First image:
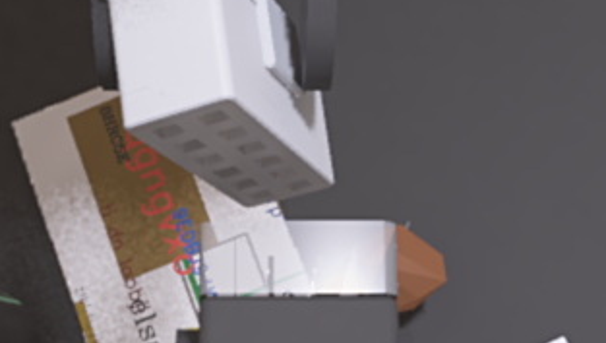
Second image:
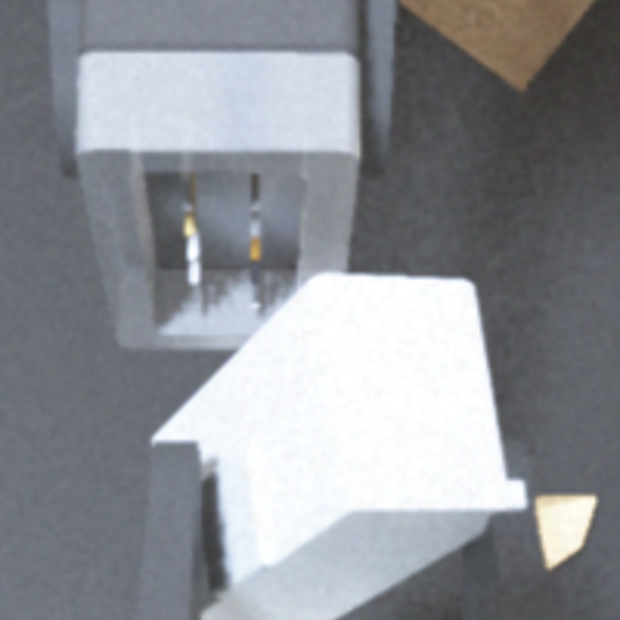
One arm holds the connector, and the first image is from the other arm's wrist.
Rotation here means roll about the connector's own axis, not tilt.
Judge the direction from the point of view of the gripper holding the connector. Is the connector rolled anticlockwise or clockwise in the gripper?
Clockwise
